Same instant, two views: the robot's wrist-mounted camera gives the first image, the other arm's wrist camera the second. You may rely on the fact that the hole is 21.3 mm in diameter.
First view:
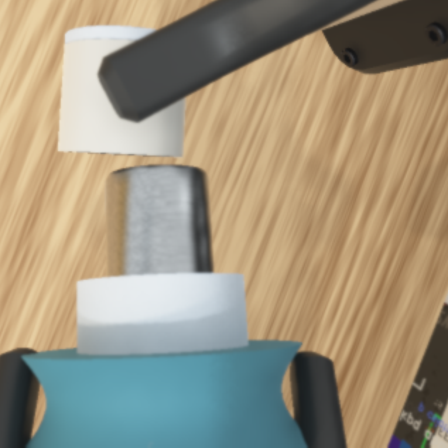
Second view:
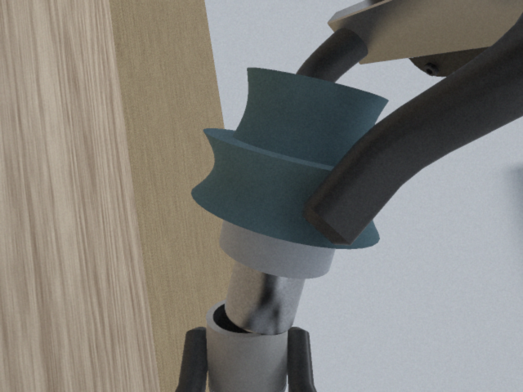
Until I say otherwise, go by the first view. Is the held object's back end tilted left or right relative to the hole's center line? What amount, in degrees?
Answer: 4° right

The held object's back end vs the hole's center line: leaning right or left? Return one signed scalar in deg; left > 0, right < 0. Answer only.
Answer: -4

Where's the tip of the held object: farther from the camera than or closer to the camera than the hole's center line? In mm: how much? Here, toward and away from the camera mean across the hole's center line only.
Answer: 2 mm closer

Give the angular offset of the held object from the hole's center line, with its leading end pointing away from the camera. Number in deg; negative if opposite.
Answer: 13

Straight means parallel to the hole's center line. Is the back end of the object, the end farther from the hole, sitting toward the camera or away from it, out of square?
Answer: Toward the camera
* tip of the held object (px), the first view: (157, 174)
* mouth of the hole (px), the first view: (120, 154)
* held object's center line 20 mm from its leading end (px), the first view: (160, 277)
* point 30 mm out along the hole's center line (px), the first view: (112, 304)
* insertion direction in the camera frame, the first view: [0.05, -1.00, 0.08]
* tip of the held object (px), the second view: (258, 314)
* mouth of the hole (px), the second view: (246, 314)
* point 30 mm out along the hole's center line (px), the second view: (245, 222)
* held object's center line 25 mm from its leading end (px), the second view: (278, 235)
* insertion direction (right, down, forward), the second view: [0.00, 0.98, 0.21]
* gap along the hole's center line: 4 mm
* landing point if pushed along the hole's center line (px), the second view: (258, 326)
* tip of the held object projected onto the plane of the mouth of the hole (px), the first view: (158, 156)

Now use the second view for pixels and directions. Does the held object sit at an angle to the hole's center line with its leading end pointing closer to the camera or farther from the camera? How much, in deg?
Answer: 2° farther

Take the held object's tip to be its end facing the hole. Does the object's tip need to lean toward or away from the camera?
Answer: It needs to lean toward the camera.
